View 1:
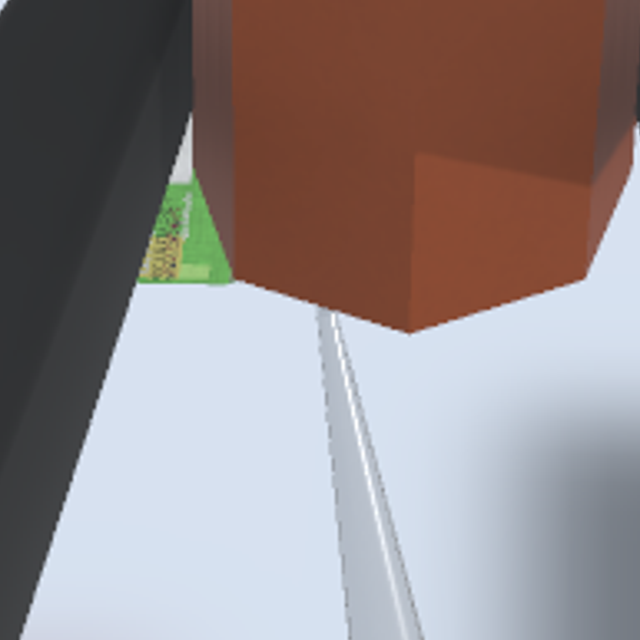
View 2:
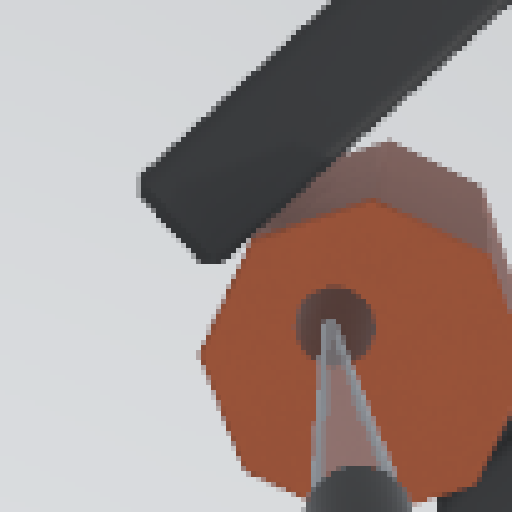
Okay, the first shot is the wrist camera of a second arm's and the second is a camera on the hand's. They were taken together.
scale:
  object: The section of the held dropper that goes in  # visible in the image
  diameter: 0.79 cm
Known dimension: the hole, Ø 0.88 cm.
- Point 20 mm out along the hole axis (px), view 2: (324, 368)
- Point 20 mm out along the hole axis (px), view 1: (347, 374)
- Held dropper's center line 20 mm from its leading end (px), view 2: (340, 395)
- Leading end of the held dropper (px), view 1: (326, 309)

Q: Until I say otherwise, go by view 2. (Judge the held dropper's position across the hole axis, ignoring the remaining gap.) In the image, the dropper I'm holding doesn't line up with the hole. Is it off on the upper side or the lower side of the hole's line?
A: upper
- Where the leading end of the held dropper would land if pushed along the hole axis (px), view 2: (336, 304)

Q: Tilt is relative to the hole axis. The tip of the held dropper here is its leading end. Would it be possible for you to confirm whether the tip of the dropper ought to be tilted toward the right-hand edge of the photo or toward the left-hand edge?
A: It ought to be tilted toward the right-hand edge.

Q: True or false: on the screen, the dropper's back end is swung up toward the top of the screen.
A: False

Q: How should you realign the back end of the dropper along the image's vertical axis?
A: Tilt it up
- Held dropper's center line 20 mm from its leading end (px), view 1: (360, 497)
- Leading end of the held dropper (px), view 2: (329, 326)
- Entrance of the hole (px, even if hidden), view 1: (351, 175)
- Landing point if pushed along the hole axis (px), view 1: (327, 189)
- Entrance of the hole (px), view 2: (335, 326)
